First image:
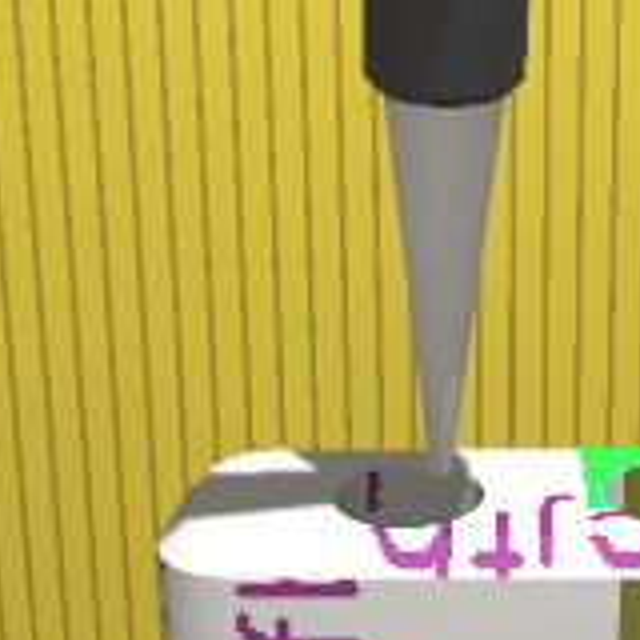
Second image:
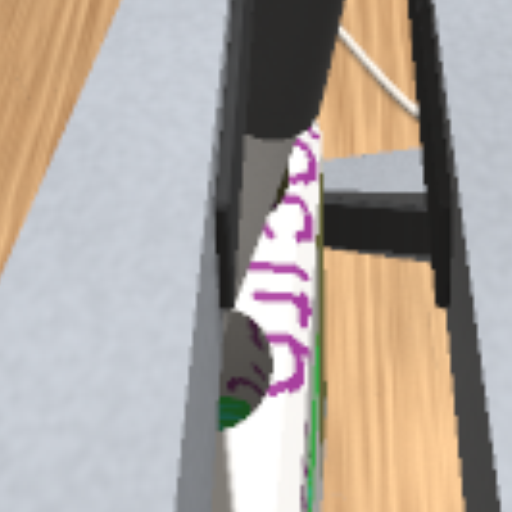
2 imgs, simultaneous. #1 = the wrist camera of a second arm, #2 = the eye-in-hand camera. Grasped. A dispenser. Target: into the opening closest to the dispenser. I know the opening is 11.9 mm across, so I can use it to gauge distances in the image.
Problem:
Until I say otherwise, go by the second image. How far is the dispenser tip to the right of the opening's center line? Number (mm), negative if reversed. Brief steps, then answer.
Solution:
Tip at [218, 327], opening at [216, 366]
Gap along the axis ≈ 2.0 mm
Pushed straight in, it lands at [218, 341]
Its miss has a component of 4.0 px to the right
Scale that way ≈ 9.55 px/mm
Offset = 4.0 / 9.55 = 0.4 mm
So: 0.4
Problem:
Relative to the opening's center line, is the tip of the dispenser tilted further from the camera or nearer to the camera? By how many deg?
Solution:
0 deg
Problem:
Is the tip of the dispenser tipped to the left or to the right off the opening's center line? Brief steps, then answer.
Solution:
Tip at [218, 327]
30 mm back along its center line: [264, 106]
If it were straight, that would be at [206, 110]
The difference has a component of 58.7 px to the right
At about 10.14 px/mm, that's 58.7 / 10.14 = 5.8 mm
Its back end leans asin(5.8 / 30) = 11° that way, so its tip points to the left
So: left
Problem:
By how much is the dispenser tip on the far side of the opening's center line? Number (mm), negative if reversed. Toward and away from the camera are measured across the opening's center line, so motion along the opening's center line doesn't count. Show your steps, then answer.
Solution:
The second image: tip at [218, 327], opening at [216, 366]
The first image: tip at [440, 470], opening at [408, 494]
Let g be the gap along the axis, d the offset away from the second image's camera, and s the offset to the right in the second image
s ≈ 0.4 mm
In the second image it looks 3.2 mm out along the axis: 0.55 g + 0.84 d = 3.2
In the first image it looks 1.8 mm out along the axis: 0.91 g + 0.05 d - 0.41 s = 1.8
Solving: g = 2.0 mm, d = 2.5 mm
So: 2.5
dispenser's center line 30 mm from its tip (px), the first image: [444, 101]
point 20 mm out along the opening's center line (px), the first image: [401, 247]
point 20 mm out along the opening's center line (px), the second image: [208, 225]
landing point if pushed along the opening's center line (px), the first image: [440, 494]
